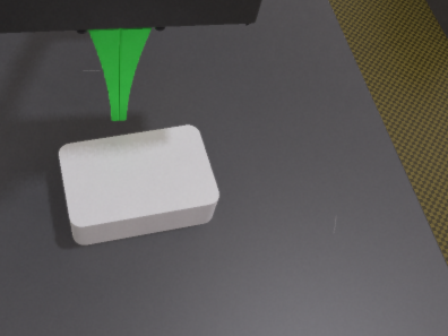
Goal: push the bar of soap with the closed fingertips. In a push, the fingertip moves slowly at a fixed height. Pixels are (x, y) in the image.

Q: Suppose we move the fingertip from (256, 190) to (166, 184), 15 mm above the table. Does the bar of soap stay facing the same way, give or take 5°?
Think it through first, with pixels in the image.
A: In the image, it goes mostly left.
The center of mass is at (137, 183).
The push's line passes through the center of mass.
Pushing left, through the center of mass, slides it with almost no turn.
Answer: Yes
